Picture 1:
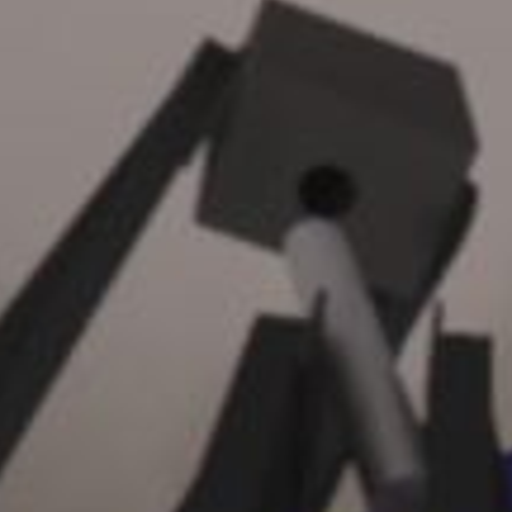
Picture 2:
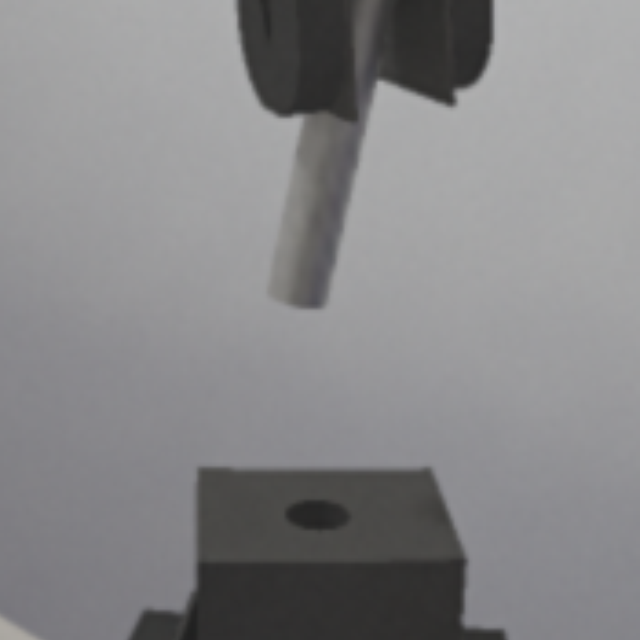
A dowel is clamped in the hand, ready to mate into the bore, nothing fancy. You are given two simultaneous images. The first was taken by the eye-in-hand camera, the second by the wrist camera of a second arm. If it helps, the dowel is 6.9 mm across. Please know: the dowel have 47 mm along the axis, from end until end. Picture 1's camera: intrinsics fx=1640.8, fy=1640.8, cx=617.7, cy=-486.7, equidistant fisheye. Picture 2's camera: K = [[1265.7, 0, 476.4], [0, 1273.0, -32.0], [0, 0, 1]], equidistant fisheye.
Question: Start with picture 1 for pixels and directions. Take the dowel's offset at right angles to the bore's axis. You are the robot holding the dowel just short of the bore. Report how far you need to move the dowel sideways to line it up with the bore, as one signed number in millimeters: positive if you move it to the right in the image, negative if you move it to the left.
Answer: +1.5 mm

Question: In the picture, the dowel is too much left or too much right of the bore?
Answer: Too much left

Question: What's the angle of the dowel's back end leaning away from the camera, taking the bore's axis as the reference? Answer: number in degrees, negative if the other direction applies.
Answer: +4

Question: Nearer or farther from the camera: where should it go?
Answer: farther

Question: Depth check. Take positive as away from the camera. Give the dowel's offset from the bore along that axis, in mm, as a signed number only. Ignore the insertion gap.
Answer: -3.8
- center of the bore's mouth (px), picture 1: (327, 192)
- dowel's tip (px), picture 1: (315, 248)
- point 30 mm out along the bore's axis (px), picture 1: (331, 297)
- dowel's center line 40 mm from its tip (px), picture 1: (392, 459)
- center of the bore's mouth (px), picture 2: (317, 515)
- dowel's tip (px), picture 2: (296, 297)
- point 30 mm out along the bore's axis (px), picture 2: (325, 266)
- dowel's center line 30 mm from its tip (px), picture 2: (355, 31)
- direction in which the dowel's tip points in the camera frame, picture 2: [-0.23, 0.97, 0.04]
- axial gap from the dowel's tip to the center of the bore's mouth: 25.5 mm
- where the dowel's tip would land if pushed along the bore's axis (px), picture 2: (291, 503)
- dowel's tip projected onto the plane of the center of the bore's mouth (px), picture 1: (314, 163)

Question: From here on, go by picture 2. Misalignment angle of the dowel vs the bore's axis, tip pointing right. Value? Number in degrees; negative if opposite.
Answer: -10

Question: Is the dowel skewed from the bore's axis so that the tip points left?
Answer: yes
